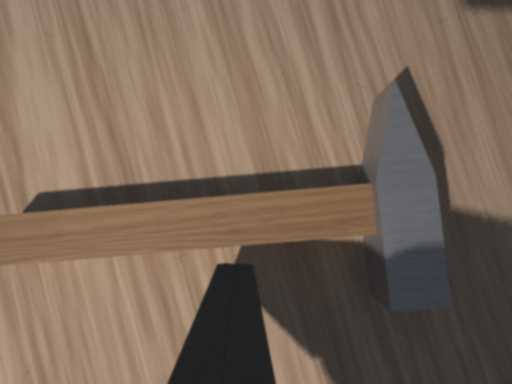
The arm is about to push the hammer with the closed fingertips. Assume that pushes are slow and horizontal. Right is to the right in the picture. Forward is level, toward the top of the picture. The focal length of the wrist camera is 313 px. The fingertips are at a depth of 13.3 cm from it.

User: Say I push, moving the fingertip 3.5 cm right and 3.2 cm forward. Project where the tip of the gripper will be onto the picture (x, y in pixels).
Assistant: (318, 197)

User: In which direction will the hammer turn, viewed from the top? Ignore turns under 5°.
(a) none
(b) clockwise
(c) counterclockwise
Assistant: b

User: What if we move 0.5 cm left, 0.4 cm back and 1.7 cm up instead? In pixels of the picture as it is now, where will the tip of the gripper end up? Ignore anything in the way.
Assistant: (217, 291)

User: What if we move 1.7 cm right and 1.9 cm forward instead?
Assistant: (275, 227)

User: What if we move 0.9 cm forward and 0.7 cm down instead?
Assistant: (237, 250)
